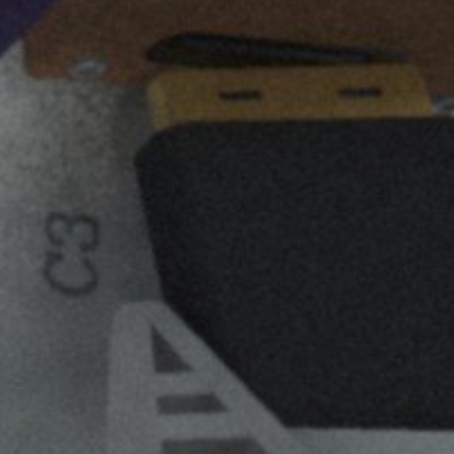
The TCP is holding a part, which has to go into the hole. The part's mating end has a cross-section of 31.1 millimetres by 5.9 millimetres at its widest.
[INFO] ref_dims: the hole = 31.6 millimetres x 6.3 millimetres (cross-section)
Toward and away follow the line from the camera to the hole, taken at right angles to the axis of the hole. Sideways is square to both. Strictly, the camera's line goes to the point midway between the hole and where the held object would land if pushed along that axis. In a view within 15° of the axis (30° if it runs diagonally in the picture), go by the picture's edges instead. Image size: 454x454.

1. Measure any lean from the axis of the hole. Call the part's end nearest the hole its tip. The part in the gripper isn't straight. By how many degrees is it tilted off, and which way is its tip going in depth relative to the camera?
7°, tip away from the camera
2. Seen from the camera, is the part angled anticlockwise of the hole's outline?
Yes
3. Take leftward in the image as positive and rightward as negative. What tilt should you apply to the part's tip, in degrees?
-7°
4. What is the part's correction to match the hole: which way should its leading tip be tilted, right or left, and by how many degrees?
Right, 7 degrees
